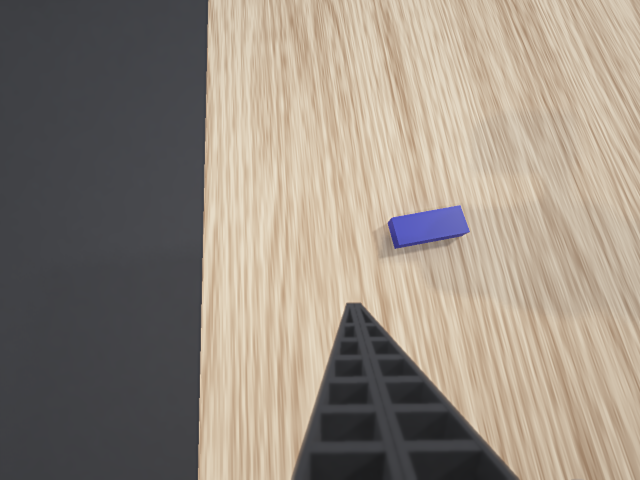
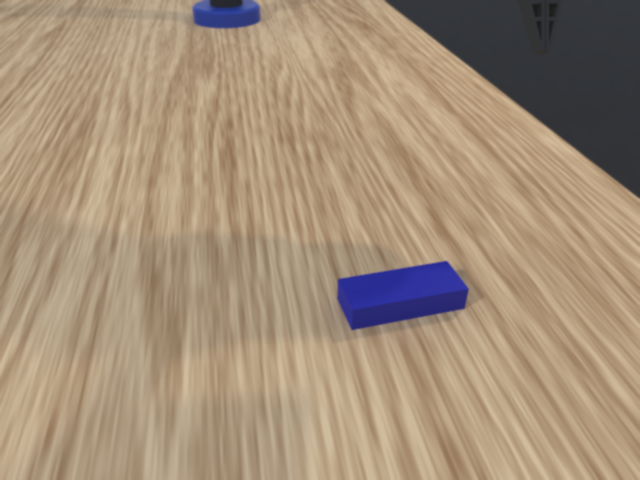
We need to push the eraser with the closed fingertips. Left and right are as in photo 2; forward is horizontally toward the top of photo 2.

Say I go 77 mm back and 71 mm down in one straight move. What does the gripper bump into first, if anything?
Nothing
